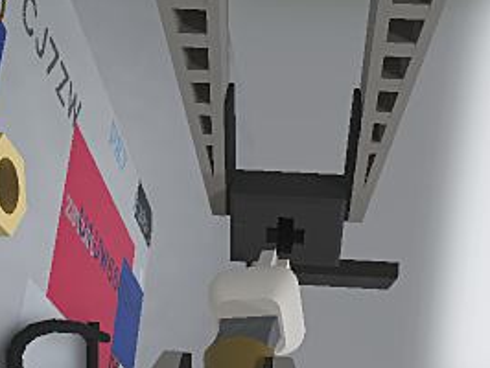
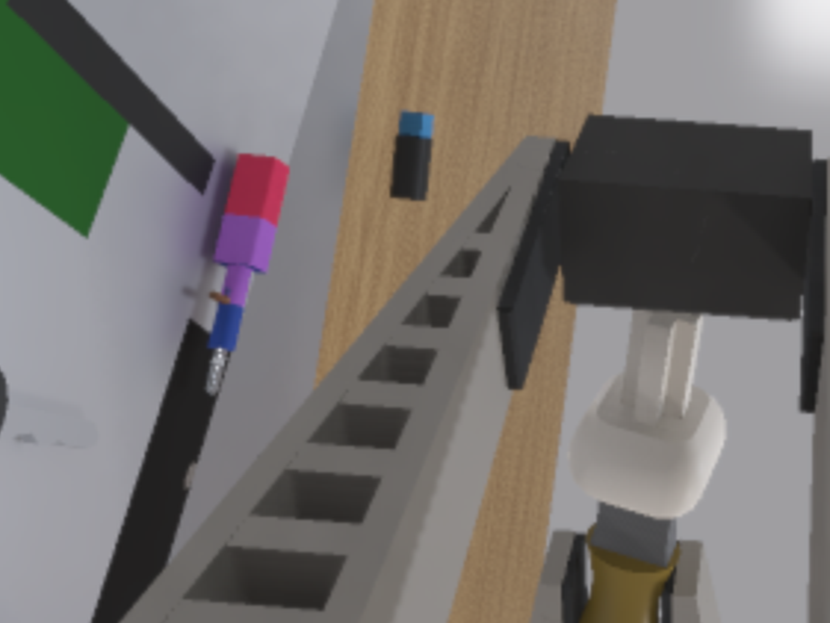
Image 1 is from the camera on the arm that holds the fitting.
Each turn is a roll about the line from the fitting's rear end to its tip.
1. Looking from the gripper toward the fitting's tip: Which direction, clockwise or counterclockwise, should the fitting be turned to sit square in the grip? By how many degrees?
11° clockwise

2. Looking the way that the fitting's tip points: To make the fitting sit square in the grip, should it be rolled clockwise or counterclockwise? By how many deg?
11° clockwise

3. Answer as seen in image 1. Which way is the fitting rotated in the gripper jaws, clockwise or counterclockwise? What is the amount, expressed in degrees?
11° counterclockwise
